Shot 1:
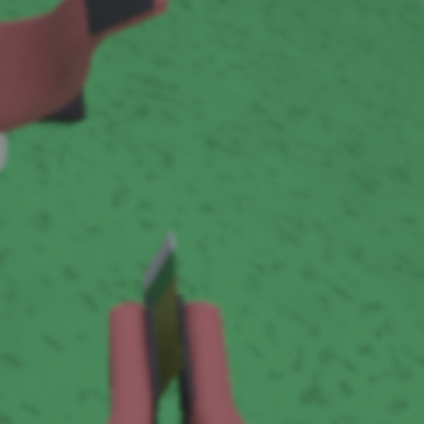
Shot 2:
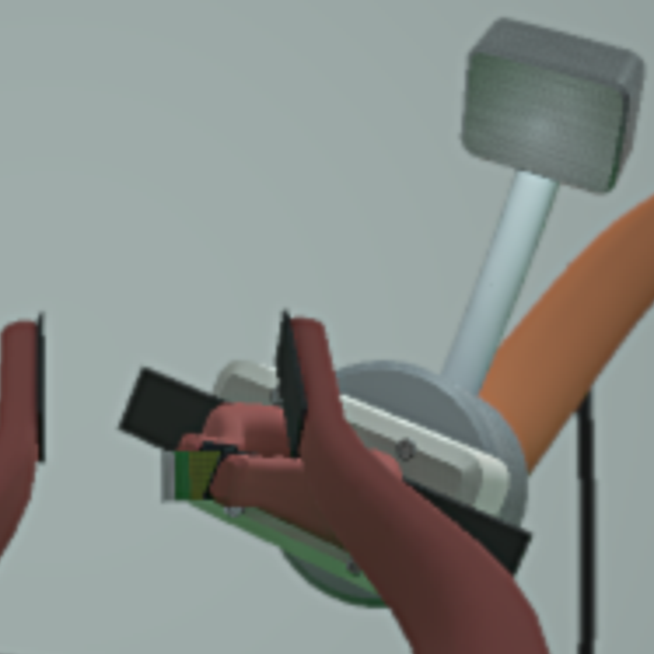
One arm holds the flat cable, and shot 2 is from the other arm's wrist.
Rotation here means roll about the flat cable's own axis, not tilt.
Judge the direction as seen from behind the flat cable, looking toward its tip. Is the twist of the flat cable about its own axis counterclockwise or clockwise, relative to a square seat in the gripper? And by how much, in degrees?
Clockwise, 24 deg
